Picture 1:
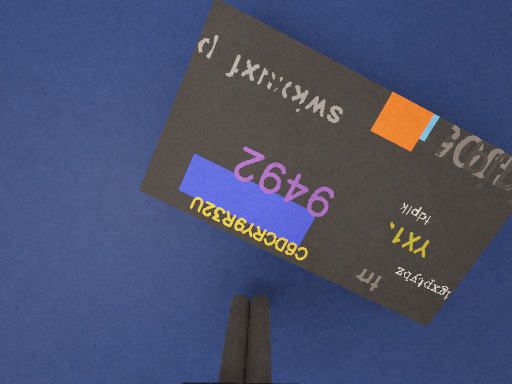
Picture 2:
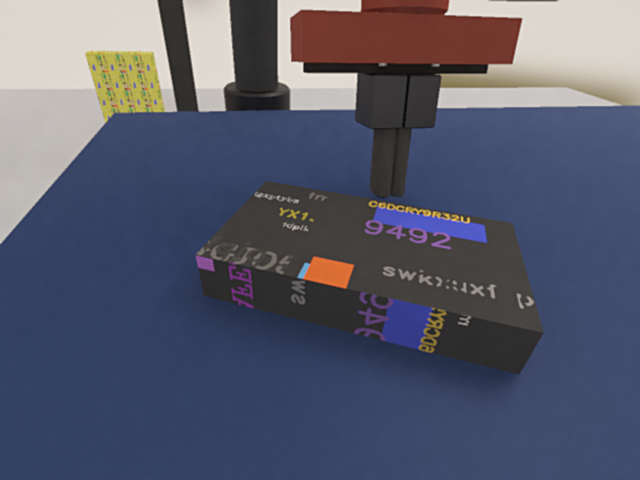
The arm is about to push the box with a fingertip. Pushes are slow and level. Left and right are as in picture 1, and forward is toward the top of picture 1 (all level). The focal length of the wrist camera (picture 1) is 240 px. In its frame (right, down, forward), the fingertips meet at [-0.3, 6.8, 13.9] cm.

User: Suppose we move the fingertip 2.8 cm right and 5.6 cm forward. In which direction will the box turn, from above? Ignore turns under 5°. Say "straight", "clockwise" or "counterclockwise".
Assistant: straight

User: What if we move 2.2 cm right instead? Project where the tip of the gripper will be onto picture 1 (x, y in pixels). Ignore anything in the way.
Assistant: [289, 310]
